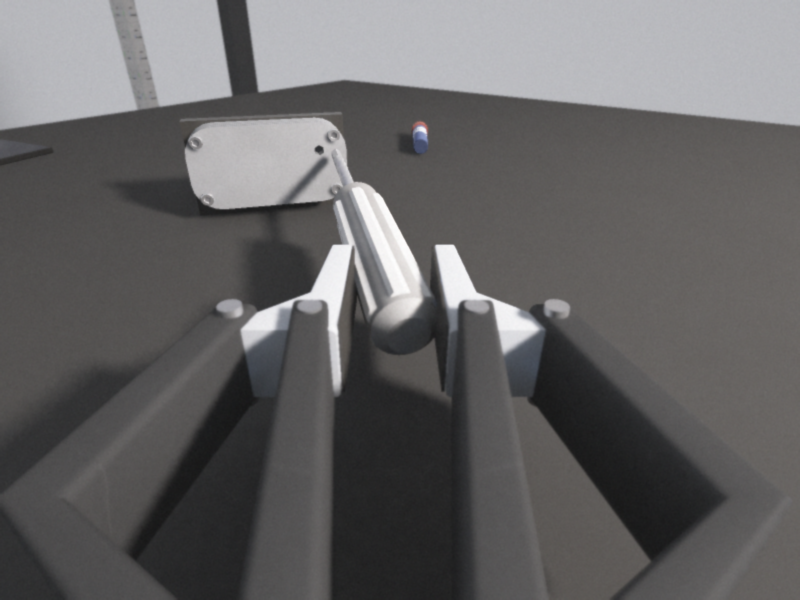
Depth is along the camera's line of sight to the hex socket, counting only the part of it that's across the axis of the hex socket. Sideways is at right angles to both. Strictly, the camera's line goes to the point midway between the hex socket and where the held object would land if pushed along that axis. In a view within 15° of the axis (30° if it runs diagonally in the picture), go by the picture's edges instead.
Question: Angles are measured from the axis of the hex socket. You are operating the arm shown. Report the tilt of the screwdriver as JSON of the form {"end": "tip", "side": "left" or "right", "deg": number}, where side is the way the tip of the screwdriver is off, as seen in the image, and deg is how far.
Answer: {"end": "tip", "side": "right", "deg": 3}

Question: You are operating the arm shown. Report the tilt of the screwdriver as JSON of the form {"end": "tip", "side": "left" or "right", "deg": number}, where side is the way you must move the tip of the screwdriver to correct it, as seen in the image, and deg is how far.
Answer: {"end": "tip", "side": "left", "deg": 3}

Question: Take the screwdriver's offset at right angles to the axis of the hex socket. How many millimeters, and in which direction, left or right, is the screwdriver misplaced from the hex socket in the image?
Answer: 5.8 mm, right

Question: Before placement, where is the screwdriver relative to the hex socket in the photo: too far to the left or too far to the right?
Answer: It's too far to the right.

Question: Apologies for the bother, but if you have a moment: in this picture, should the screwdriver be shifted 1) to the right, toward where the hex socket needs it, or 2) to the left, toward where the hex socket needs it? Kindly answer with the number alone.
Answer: 2

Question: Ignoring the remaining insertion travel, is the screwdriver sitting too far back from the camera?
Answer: Yes.

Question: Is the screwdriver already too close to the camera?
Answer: No

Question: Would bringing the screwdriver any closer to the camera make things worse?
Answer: No

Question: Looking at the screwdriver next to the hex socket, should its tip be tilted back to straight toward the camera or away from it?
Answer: Its tip should be tilted back away from the camera.

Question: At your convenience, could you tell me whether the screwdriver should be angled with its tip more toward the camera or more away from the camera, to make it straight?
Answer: Away
